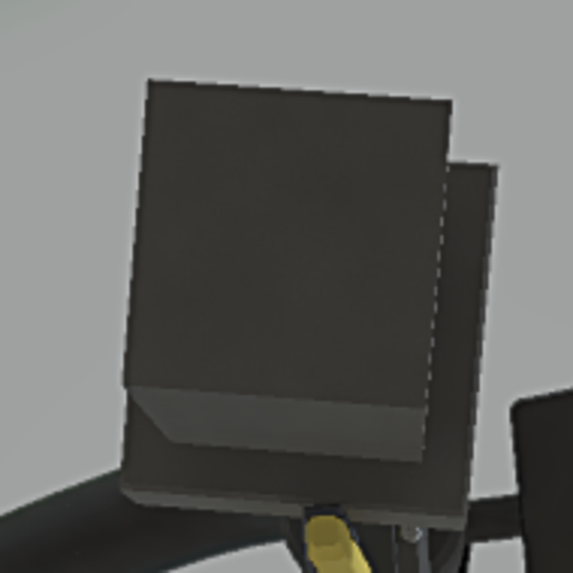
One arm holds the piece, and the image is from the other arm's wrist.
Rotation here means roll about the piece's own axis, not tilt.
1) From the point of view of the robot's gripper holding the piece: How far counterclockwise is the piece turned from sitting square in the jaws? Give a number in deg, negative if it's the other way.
+9

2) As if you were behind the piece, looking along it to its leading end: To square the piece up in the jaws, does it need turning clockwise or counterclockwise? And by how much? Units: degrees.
Clockwise, 9°
